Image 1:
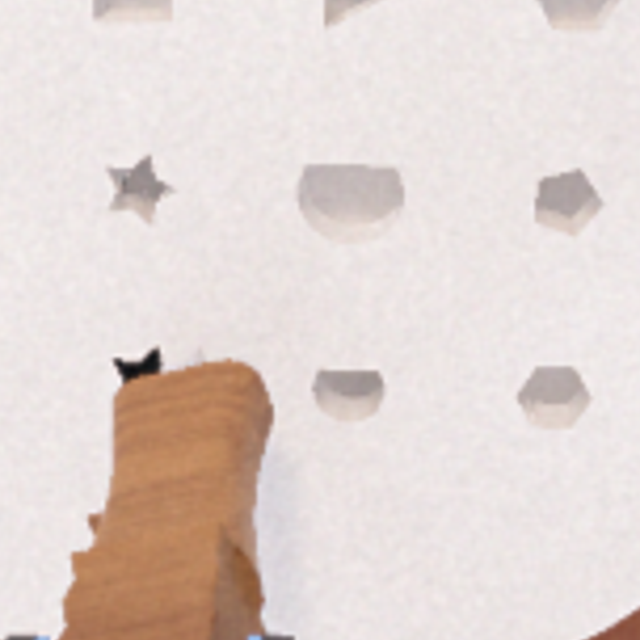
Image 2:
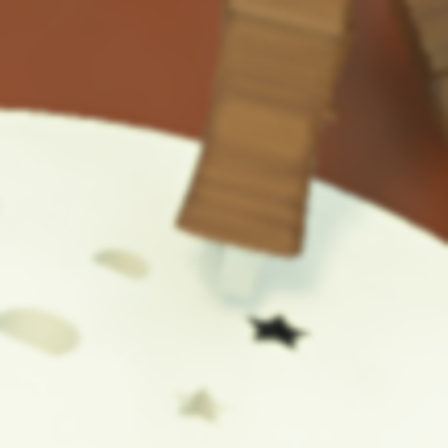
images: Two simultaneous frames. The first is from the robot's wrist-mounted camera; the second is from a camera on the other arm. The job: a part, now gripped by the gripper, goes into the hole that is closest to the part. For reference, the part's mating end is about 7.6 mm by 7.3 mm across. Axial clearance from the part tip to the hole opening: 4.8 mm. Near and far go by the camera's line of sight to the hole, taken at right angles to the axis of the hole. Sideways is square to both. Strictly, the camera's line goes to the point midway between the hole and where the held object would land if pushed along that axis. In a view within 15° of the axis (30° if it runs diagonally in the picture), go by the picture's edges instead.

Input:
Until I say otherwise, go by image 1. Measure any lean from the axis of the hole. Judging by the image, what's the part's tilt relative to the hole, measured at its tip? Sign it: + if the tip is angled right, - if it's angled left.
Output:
-9°
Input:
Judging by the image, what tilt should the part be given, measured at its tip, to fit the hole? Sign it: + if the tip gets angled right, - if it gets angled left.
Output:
9°
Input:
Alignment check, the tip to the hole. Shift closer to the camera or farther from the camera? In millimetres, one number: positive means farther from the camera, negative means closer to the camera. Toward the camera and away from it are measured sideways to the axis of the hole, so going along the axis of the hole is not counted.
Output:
5.7
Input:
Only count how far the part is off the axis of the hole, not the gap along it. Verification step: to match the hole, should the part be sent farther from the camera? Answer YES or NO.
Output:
YES
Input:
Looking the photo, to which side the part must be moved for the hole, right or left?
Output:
Left
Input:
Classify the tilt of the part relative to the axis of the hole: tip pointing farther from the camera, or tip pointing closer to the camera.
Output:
closer
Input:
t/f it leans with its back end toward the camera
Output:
false
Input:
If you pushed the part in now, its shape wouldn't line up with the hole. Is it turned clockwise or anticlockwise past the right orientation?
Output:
It's turned anticlockwise past it.
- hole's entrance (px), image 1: (146, 382)
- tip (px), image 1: (197, 374)
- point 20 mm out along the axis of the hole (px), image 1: (109, 458)
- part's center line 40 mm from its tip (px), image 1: (166, 620)
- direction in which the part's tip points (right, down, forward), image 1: [-0.01, -0.63, 0.78]
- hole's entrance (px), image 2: (276, 331)
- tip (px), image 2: (227, 288)
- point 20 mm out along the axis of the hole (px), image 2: (312, 195)
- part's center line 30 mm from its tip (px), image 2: (278, 63)
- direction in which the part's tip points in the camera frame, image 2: [-0.23, 0.95, 0.21]
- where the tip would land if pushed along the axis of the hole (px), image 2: (219, 320)
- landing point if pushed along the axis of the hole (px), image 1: (204, 358)
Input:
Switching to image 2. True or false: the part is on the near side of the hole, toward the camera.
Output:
True
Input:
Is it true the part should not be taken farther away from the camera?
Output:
No
